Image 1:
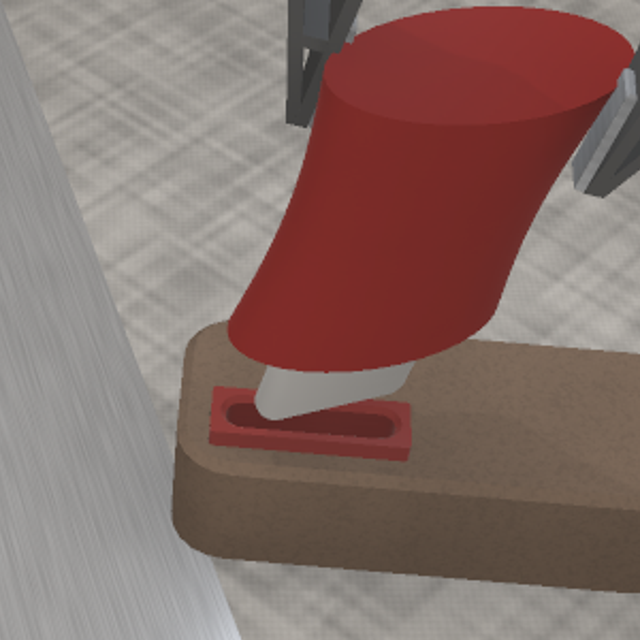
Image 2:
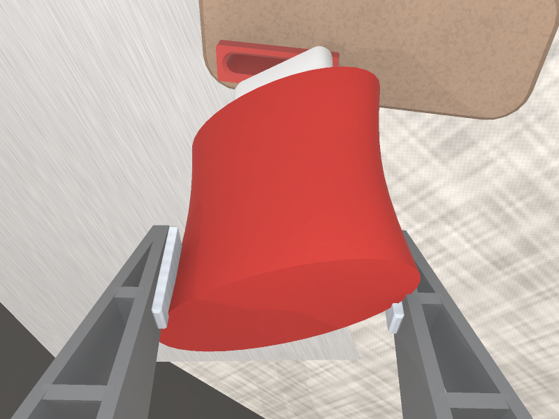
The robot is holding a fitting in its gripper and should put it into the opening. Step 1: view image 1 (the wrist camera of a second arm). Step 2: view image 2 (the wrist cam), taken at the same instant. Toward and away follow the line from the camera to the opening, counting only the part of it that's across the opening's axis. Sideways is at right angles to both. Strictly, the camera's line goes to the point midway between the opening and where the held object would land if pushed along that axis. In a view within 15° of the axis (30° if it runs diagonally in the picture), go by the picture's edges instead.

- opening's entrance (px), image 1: (311, 416)
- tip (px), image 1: (328, 394)
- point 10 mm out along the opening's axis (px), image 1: (317, 374)
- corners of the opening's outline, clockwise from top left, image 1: (228, 397), (394, 411), (394, 436), (226, 421)
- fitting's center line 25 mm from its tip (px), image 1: (373, 298)
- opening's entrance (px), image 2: (275, 69)
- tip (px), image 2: (281, 72)
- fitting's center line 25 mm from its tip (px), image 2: (280, 130)
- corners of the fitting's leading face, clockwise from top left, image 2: (234, 84), (322, 43), (331, 59), (244, 99)
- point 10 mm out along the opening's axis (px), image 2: (268, 86)
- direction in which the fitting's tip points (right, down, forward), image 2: [0.01, -0.74, 0.68]
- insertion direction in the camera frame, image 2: [0.19, -0.65, 0.74]
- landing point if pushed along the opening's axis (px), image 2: (284, 65)
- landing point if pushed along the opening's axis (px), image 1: (325, 411)

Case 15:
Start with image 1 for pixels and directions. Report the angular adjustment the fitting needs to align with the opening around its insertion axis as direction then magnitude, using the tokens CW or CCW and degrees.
CW 29

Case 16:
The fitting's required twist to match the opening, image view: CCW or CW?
CW

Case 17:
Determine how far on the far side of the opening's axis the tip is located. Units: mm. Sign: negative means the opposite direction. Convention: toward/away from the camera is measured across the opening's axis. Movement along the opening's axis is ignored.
1.7

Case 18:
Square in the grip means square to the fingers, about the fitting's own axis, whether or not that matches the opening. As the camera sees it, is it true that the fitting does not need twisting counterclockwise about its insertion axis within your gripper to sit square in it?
Yes

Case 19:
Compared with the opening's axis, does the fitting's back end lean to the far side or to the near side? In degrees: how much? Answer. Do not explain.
5 deg to the near side

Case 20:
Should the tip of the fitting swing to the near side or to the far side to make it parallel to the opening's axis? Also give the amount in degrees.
5 deg to the near side

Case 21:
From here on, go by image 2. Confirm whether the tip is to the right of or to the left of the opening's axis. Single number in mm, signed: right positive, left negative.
1.8

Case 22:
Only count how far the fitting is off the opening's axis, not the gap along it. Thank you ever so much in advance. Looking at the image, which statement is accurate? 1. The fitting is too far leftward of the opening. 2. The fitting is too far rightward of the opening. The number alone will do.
2

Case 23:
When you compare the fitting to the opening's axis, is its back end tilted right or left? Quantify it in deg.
12 deg right

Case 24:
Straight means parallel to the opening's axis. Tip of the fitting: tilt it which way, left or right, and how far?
12° to the right

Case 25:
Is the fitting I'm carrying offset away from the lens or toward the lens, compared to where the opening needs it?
It's offset toward the lens.

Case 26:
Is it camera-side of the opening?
Yes.
